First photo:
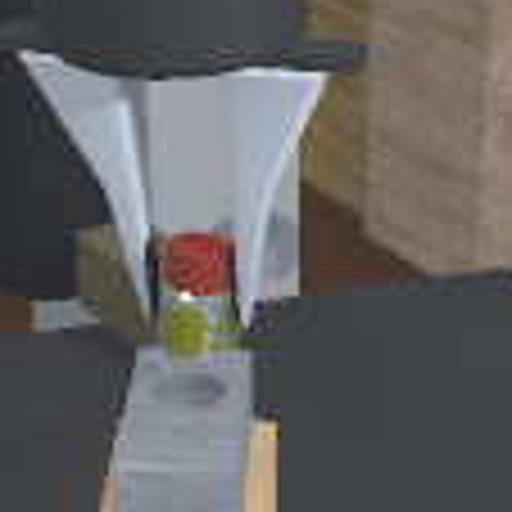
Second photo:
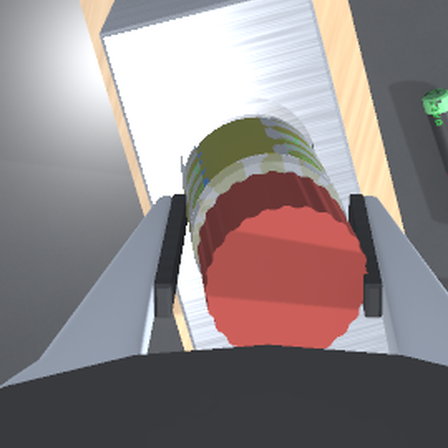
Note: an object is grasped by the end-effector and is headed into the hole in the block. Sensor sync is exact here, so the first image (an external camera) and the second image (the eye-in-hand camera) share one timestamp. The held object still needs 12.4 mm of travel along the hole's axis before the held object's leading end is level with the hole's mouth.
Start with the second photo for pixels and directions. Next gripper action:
Swing the object's tail end 6.0° to the left, pivoting on its leading end. Shift the object 2.7 mm further from the camera. Then push it straight in.
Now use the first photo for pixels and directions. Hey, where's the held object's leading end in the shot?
[190, 352]
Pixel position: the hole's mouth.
[188, 391]
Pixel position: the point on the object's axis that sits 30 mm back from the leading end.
[199, 266]
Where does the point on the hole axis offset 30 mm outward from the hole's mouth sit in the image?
[186, 306]
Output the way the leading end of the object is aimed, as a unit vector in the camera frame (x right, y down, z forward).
[-0.14, 0.87, 0.47]
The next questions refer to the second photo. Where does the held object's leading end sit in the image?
[249, 175]
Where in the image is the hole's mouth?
[247, 161]
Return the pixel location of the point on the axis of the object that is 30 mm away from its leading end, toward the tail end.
[278, 258]
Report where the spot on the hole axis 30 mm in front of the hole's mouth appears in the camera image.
[252, 241]
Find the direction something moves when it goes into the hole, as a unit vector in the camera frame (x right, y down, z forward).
[-0.04, -0.20, 0.98]
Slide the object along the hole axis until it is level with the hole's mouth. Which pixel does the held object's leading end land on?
[247, 146]
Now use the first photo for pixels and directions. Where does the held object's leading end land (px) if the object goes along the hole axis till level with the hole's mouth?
[191, 387]
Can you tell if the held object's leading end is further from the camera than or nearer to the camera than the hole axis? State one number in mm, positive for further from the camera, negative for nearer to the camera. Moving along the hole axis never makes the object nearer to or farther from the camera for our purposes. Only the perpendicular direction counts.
2.5
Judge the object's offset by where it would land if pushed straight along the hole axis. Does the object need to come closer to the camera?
Yes.
